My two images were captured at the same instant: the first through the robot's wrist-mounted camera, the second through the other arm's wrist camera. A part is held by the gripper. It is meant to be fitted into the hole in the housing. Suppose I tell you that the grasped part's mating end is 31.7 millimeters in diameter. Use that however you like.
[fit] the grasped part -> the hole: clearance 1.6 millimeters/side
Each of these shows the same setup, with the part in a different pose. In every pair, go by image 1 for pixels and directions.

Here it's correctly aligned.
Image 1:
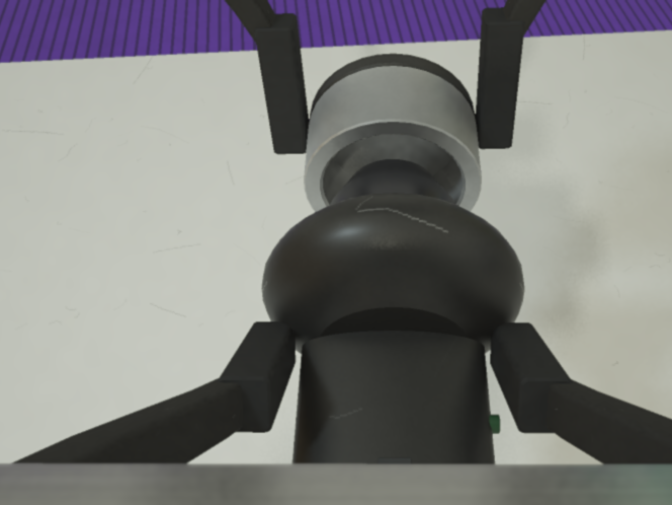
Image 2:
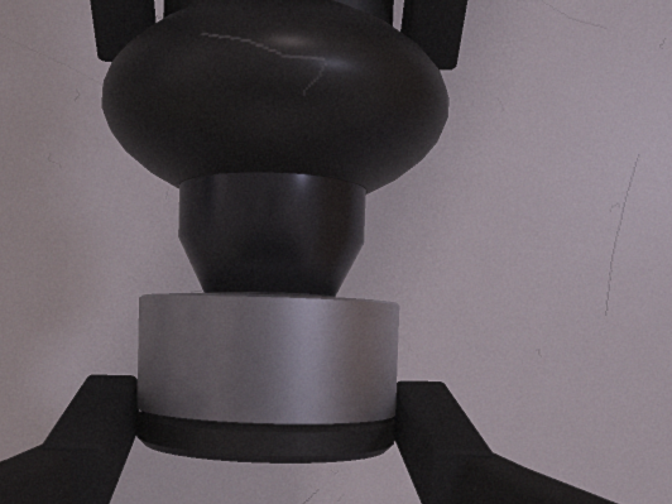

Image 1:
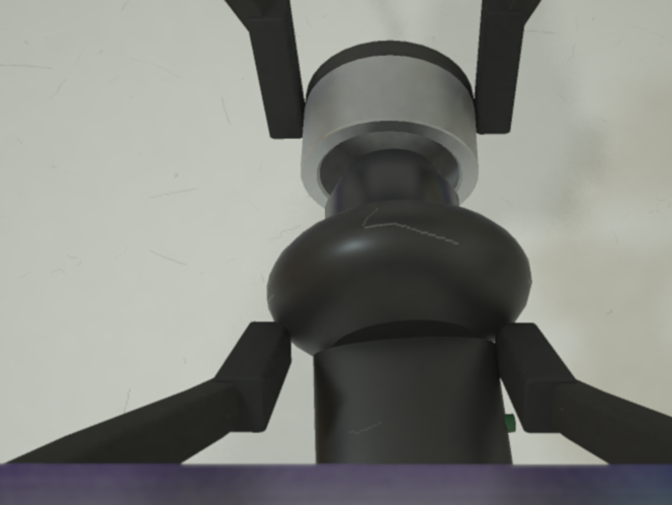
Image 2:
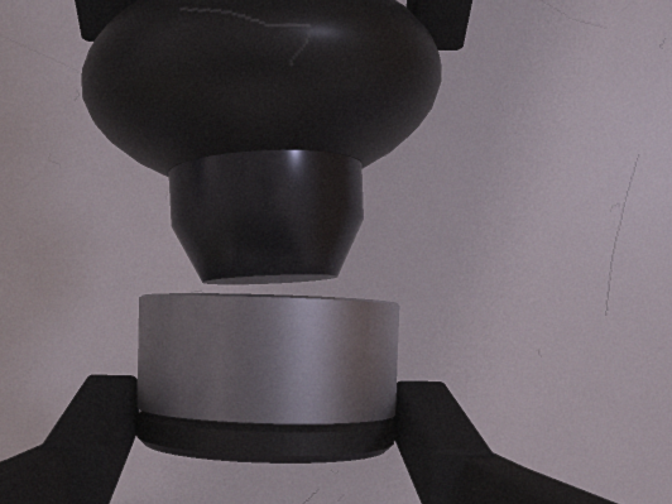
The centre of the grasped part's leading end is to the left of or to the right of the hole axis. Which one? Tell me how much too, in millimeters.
0.0 mm
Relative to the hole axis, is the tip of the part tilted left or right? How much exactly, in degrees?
4.2° left
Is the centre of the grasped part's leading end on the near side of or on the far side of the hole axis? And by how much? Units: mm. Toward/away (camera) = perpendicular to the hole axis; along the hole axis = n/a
4.7 mm to the near side
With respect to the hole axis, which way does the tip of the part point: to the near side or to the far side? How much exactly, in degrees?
0.1° to the far side
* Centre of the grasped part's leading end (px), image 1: [389, 178]
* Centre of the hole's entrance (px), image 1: [389, 179]
